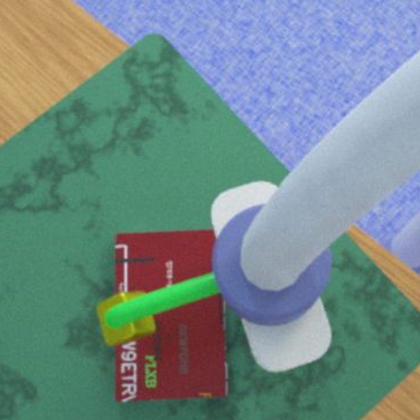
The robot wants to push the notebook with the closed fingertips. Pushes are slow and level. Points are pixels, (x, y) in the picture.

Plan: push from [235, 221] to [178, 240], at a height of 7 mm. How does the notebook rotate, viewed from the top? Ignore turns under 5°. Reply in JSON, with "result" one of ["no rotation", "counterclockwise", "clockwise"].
{"result": "counterclockwise"}
